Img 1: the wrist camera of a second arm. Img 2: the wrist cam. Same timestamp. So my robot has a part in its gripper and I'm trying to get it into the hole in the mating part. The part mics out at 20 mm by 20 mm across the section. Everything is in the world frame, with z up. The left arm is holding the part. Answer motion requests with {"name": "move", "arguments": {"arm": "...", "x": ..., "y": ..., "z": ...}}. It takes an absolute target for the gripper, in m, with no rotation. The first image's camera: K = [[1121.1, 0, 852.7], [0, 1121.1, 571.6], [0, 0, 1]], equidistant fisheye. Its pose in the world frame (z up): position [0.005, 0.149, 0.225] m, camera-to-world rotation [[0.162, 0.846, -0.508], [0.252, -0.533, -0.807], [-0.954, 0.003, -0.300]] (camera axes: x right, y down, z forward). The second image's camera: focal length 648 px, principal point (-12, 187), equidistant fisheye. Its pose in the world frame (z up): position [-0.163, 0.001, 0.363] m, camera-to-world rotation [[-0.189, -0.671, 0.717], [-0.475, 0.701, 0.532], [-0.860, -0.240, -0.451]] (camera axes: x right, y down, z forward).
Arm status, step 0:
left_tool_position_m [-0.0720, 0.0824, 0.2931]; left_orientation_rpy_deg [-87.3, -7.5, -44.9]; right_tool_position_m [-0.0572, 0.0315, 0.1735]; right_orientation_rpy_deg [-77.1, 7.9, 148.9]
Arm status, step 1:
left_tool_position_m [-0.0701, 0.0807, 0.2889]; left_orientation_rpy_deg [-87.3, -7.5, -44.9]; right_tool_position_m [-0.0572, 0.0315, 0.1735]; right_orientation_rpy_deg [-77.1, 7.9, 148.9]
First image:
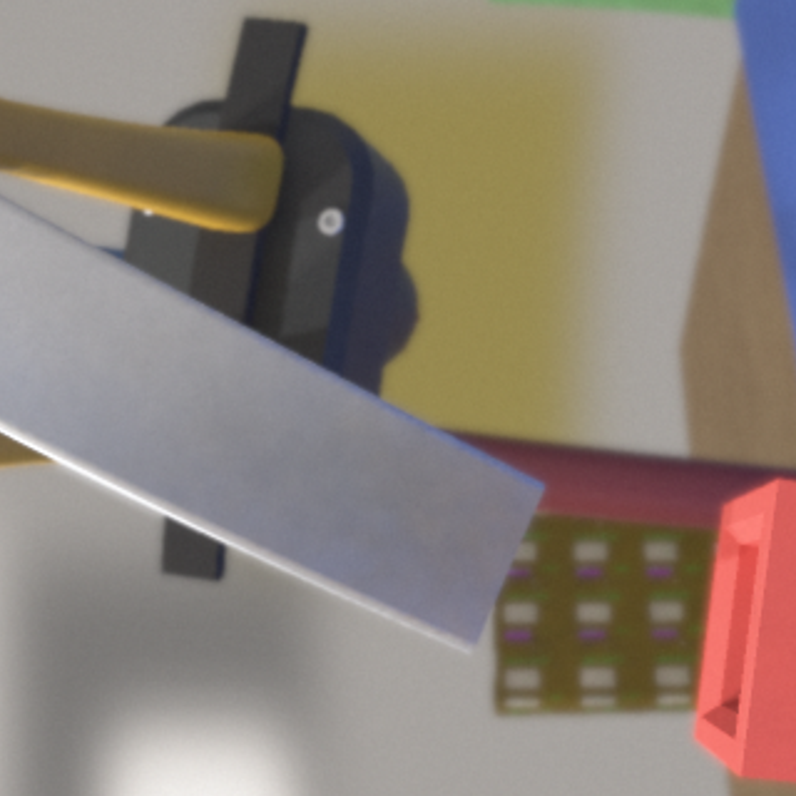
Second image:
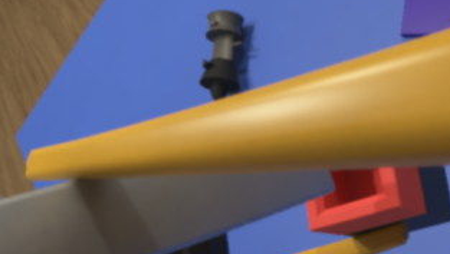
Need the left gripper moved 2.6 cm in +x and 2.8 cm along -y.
{"name": "move", "arguments": {"arm": "left", "x": -0.0441, "y": 0.0527, "z": 0.2889}}
